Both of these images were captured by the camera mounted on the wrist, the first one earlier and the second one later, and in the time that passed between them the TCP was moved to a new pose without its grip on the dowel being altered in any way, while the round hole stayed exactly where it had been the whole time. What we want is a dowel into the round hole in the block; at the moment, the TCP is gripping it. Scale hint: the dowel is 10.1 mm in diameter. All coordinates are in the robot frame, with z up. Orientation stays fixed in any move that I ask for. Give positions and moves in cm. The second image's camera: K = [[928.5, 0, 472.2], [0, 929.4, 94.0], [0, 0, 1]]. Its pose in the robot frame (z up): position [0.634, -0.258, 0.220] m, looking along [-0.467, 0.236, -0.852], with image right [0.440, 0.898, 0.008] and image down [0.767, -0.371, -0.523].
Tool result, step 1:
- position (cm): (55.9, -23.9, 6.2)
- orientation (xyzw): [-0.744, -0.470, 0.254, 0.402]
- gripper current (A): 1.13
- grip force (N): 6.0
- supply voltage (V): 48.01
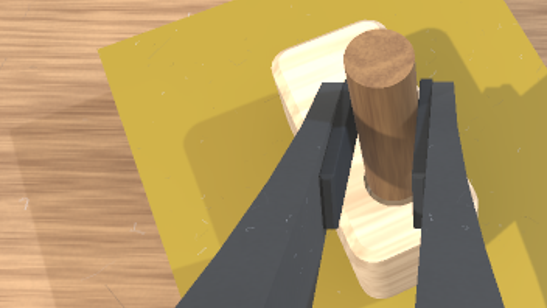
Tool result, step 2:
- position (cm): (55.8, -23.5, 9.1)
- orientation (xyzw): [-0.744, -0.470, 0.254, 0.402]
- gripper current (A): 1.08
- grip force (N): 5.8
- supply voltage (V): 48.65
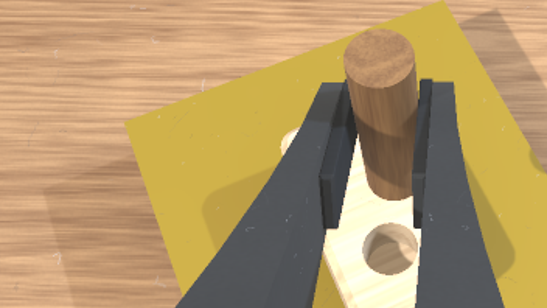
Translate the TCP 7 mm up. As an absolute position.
(55.8, -23.5, 9.8)

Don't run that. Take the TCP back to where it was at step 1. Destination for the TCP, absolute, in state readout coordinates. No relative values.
(55.9, -23.9, 6.2)

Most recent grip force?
5.8 N
